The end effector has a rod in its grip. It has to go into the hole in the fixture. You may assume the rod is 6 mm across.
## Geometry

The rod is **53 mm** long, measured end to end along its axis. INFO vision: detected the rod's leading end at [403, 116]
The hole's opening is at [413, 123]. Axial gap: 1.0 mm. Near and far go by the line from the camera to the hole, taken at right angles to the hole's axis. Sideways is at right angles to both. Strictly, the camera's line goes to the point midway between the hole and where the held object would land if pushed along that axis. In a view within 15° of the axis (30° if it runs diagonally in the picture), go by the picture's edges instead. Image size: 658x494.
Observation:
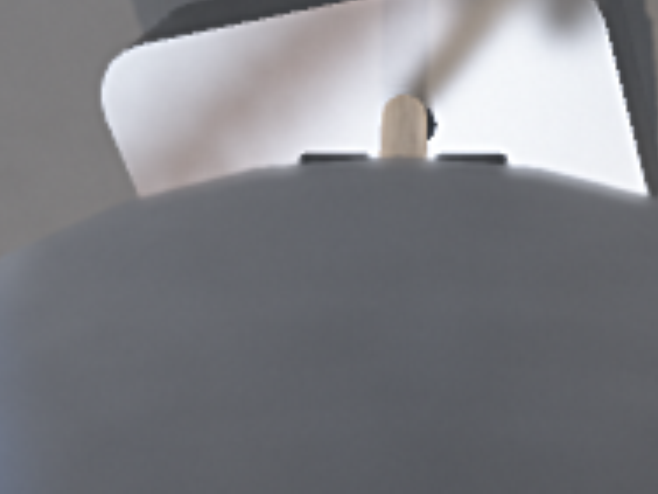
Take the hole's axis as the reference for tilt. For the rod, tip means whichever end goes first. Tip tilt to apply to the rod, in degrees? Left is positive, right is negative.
-8.3°
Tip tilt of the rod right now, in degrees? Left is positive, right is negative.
+8.3°
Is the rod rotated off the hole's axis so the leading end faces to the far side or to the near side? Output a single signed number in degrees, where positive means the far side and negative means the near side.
14.7
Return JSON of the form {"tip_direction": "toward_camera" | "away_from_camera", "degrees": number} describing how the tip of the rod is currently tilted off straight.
{"tip_direction": "away_from_camera", "degrees": 14.7}
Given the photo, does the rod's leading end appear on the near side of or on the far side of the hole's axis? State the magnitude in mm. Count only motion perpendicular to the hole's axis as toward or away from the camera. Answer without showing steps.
near side, 0.8 mm
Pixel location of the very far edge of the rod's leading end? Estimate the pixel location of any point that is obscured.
[394, 135]
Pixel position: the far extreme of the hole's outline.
[403, 141]
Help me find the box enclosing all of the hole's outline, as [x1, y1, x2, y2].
[389, 101, 436, 144]
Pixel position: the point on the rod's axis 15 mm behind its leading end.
[403, 152]
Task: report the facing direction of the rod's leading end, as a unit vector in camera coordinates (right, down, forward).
[0.00, -0.29, 0.96]
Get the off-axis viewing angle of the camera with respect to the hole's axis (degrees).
29.7 degrees
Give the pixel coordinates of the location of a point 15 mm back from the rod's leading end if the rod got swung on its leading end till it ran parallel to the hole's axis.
[373, 169]
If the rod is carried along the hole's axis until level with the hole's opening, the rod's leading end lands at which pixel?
[405, 113]
